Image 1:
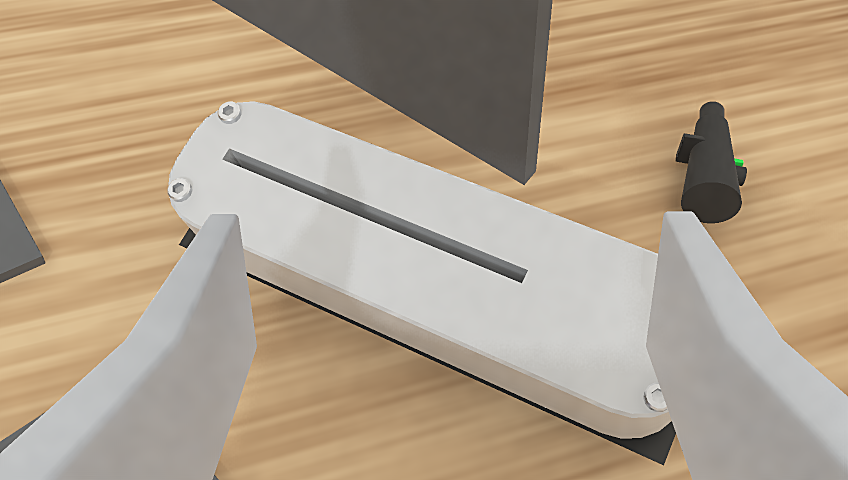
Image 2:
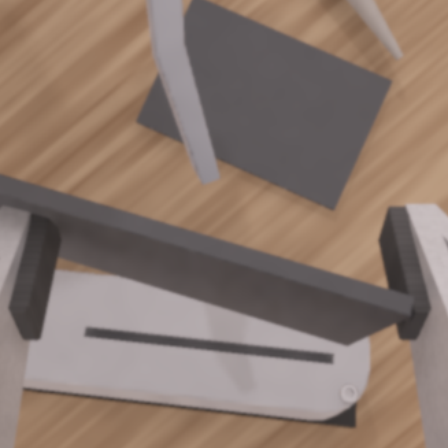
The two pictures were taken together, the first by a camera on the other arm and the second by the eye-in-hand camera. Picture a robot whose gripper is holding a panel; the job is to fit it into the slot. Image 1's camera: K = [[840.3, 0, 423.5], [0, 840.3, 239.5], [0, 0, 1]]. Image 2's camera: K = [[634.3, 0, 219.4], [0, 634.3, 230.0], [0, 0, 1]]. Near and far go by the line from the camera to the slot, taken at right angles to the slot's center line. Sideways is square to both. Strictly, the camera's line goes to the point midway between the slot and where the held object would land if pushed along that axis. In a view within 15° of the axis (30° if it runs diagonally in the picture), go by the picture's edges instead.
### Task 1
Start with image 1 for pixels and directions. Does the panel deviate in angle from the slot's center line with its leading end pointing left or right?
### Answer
left
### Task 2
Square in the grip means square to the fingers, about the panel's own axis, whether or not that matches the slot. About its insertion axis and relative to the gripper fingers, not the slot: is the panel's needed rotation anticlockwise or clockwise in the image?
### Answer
anticlockwise
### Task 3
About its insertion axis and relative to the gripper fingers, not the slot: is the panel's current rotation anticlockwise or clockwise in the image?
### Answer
clockwise
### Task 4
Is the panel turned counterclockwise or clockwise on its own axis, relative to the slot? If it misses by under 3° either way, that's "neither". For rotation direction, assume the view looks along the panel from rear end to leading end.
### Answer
clockwise
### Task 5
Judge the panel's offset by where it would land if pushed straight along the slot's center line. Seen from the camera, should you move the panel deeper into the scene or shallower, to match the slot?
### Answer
Deeper
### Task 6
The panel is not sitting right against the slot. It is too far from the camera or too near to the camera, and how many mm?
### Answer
Too near to the camera, by 3.3 mm.
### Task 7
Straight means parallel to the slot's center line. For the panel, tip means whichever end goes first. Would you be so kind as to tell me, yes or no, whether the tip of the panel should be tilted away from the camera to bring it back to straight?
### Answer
Yes
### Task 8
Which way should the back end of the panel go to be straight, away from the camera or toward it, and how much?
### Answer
Toward the camera, 4 degrees.
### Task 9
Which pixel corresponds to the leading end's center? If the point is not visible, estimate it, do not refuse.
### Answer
(328, 60)
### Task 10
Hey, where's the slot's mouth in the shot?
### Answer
(366, 211)
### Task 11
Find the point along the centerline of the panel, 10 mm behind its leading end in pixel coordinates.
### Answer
(315, 7)
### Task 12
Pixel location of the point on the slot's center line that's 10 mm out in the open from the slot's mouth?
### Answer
(356, 188)
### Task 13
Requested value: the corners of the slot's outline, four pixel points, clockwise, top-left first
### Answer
(229, 148), (527, 270), (521, 283), (222, 159)
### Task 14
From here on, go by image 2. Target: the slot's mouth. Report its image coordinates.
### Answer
(208, 345)
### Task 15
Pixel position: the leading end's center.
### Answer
(178, 287)
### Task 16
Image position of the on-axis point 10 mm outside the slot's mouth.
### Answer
(207, 337)
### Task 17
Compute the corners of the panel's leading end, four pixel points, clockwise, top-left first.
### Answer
(20, 232), (348, 332), (345, 345), (16, 244)
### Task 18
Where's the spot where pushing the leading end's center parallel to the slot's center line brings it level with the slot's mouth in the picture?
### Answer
(190, 344)
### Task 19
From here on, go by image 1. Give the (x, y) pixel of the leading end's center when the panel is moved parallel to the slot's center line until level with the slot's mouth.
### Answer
(389, 219)
